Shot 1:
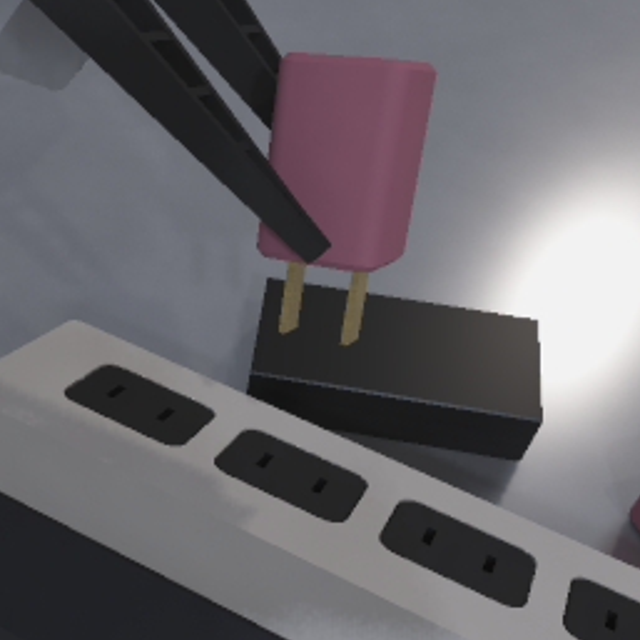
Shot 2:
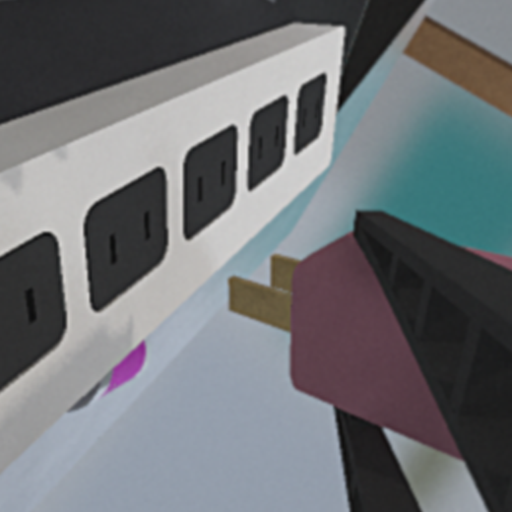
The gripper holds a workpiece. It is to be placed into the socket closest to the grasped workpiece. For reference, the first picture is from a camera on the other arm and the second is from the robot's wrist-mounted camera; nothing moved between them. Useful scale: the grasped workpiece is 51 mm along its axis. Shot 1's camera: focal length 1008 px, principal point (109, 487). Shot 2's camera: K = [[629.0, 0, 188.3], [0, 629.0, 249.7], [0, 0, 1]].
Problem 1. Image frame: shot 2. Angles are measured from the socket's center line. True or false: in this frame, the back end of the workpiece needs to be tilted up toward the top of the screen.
True

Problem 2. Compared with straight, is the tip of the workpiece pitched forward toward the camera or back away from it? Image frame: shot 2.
The tip is pitched back away from the camera.

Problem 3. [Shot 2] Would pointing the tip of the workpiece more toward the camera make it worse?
No

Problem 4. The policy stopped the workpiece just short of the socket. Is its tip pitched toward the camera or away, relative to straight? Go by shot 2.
Its tip is pitched away from the camera.

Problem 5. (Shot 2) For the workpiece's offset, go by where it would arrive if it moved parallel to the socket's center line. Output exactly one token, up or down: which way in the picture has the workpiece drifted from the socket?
down

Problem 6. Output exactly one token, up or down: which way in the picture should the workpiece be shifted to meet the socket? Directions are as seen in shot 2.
up

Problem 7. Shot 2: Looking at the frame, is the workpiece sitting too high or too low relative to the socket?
Too low

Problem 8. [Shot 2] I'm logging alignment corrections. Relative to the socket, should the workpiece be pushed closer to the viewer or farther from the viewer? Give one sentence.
It should be pushed farther from the viewer.

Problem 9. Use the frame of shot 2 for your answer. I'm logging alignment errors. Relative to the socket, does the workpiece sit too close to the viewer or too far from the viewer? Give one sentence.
It sits too close to the viewer.

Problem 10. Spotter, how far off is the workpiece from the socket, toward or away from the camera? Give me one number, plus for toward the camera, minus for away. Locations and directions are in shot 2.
+4.5 mm
